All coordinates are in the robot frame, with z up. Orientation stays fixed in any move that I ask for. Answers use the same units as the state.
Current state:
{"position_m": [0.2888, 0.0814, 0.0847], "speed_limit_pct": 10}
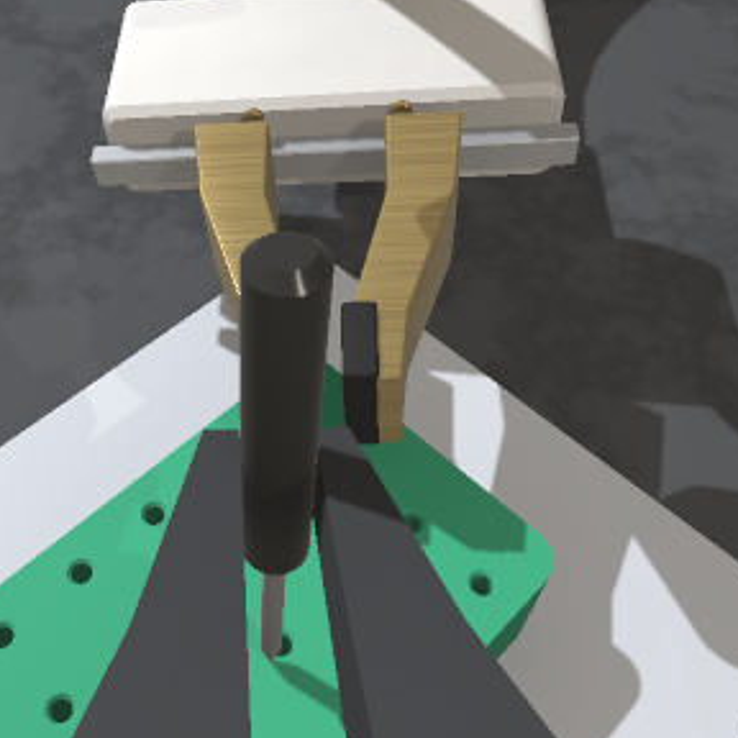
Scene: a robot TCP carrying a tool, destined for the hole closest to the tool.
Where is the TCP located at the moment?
[0.2888, 0.0814, 0.0847]
